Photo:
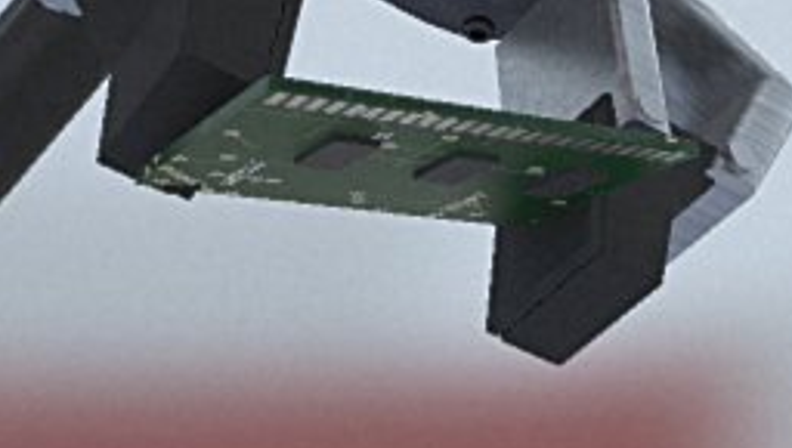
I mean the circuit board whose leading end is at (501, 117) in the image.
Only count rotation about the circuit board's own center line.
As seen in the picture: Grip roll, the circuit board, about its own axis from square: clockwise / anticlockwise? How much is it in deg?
anticlockwise, 17.9°

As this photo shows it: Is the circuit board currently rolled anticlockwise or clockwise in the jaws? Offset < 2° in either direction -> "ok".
anticlockwise
